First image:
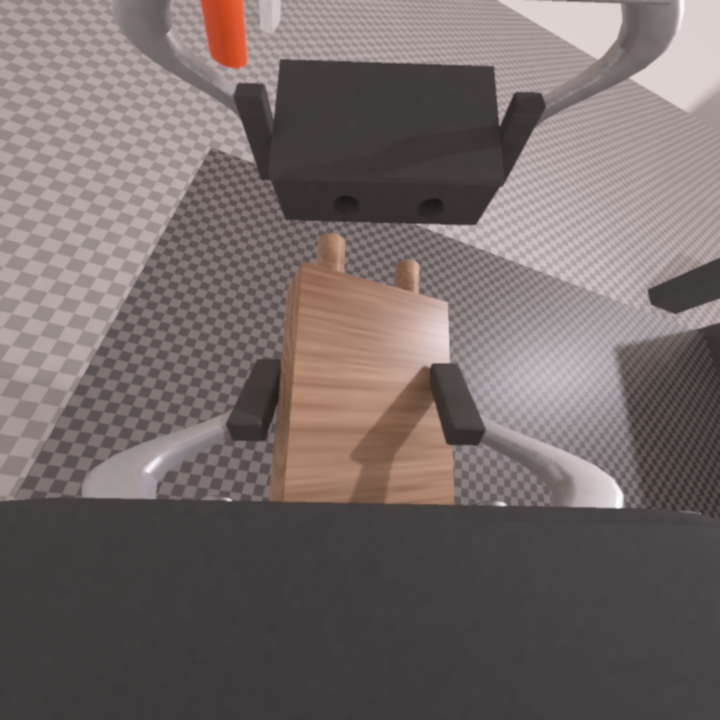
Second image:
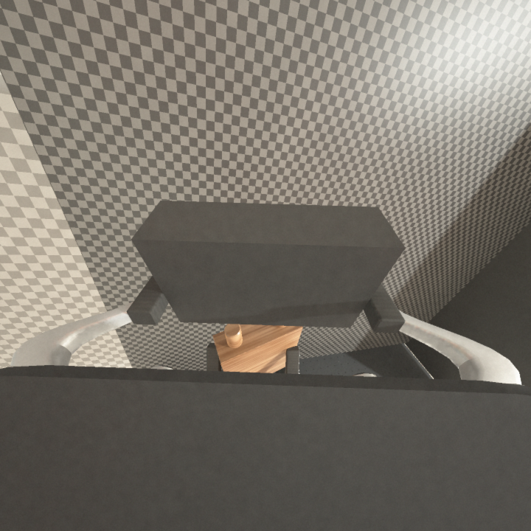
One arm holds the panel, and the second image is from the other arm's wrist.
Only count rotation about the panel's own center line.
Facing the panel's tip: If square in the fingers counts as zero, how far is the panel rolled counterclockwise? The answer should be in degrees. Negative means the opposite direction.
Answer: 26
